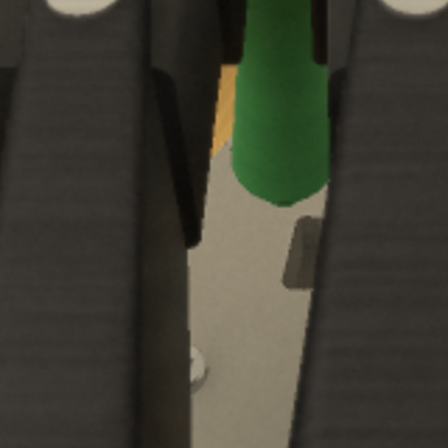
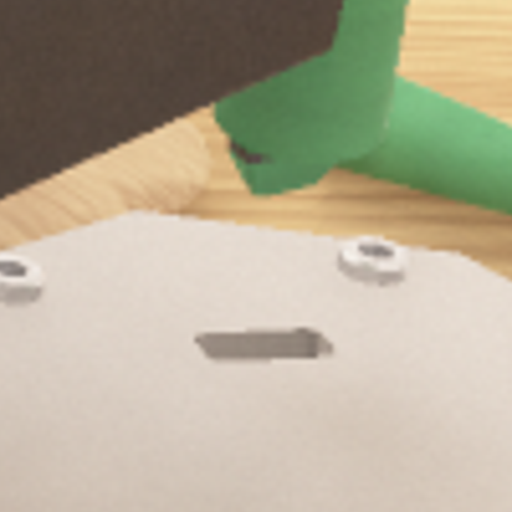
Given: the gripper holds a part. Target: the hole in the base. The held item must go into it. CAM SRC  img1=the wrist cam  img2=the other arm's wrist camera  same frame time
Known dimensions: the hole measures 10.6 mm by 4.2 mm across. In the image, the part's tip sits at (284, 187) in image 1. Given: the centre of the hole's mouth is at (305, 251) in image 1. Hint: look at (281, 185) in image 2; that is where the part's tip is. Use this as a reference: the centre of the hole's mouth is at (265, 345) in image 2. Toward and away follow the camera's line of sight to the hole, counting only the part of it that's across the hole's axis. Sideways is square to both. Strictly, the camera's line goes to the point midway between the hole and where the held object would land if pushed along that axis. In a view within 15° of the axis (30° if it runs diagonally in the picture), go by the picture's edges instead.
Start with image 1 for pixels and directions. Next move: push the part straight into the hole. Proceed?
No. Tilt the part's tail end 7° to the left and 7° away from the viewer, pivoting on its tip. Roll it 10° clockwise, as seen from its tail end. Shift the part 0.7 mm to the right and 1.5 mm away from the viewer. Then guide it straight in.
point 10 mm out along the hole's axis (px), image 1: (293, 199)
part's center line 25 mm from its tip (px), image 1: (281, 41)
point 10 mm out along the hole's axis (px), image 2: (291, 232)
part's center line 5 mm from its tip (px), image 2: (295, 131)
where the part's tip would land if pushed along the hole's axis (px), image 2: (245, 345)
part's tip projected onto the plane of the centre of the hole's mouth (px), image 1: (302, 263)
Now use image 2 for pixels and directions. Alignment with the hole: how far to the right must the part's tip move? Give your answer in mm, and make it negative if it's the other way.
1.5
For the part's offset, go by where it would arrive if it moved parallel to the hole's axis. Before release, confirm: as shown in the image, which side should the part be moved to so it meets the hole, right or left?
Right
